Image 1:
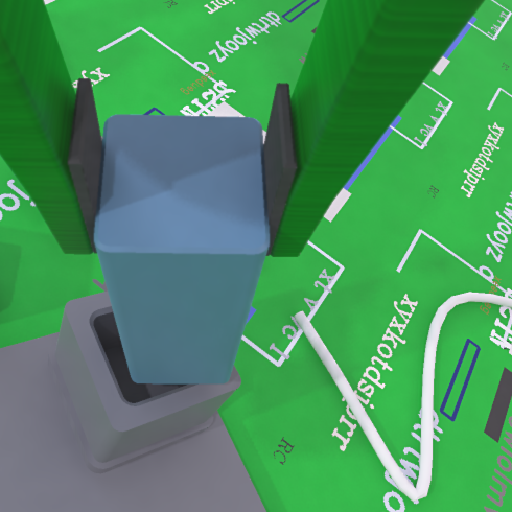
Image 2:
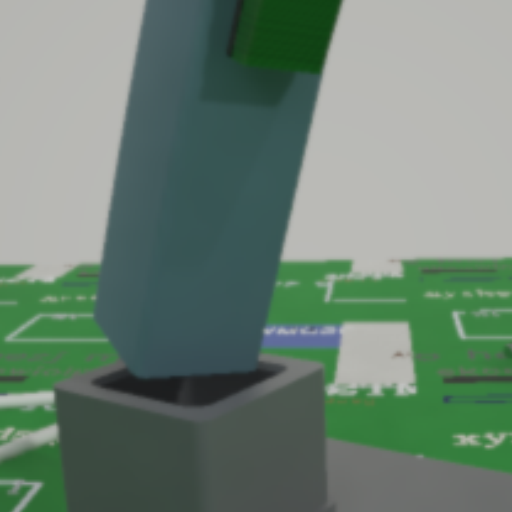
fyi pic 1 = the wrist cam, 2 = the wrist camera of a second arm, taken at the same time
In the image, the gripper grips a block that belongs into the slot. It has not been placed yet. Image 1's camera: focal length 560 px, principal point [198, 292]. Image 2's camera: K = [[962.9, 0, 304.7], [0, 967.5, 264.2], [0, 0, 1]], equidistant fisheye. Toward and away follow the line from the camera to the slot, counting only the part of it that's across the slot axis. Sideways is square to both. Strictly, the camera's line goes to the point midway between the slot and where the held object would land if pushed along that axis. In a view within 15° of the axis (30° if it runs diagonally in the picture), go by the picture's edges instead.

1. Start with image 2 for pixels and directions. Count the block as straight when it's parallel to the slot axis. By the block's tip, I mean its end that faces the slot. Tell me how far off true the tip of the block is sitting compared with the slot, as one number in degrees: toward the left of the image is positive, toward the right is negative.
13°
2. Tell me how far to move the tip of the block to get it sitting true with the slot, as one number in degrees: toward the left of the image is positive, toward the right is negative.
-13°
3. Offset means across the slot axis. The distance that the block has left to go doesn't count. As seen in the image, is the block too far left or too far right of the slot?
Too far left
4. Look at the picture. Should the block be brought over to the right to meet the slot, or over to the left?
right
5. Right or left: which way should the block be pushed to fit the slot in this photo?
It should be pushed to the right.
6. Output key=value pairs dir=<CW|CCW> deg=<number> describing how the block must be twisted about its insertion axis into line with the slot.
dir=CCW deg=25
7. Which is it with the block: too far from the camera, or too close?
Too far from the camera, 6.2 mm.
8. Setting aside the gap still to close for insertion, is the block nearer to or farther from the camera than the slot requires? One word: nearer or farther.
farther
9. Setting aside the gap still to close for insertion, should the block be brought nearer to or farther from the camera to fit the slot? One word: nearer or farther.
nearer
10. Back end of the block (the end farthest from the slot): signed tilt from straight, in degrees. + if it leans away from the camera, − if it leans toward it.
-12°
